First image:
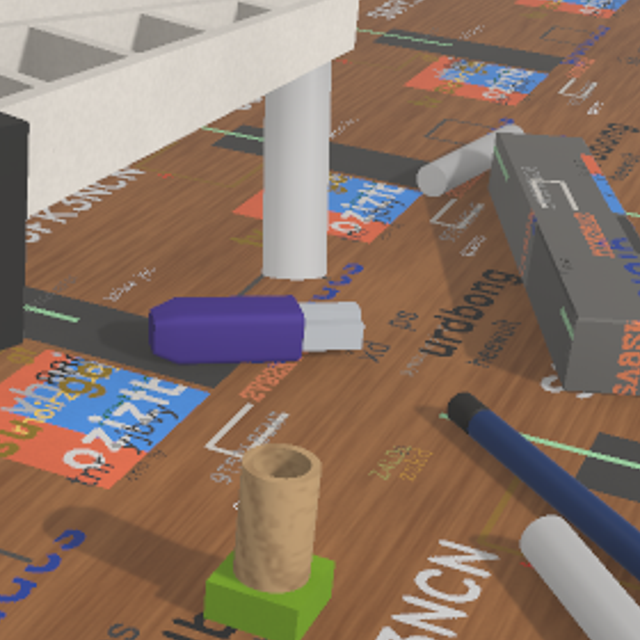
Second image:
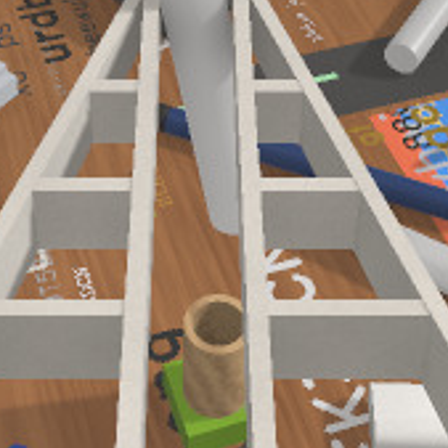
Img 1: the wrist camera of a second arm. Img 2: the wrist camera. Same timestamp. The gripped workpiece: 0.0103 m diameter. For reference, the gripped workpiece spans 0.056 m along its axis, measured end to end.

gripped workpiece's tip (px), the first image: (294, 274)
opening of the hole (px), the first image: (281, 462)
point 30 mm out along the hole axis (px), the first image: (296, 306)
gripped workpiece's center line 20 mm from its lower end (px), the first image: (296, 149)
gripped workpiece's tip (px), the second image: (239, 213)
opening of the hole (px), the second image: (218, 323)
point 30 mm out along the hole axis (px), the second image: (223, 223)
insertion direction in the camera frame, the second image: [-0.02, 0.79, 0.62]
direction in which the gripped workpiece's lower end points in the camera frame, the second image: [0.18, 0.85, 0.50]
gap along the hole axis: 38 mm
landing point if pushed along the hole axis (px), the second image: (231, 342)
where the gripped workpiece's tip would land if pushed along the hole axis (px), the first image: (275, 476)
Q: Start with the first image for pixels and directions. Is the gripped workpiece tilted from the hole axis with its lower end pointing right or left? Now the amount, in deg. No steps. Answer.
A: 4° right
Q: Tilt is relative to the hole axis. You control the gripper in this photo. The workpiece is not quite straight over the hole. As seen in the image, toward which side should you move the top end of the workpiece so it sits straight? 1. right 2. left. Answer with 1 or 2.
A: 1
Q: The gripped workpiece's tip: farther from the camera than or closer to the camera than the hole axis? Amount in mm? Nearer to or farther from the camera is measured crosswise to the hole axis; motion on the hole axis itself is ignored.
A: 5 mm closer
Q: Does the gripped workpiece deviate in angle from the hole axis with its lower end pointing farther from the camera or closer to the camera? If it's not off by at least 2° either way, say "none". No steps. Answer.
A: closer
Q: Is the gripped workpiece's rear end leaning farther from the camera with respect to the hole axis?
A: yes
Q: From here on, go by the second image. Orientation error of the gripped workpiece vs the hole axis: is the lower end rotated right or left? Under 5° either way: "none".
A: right
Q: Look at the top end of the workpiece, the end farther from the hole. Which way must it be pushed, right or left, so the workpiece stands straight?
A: Right
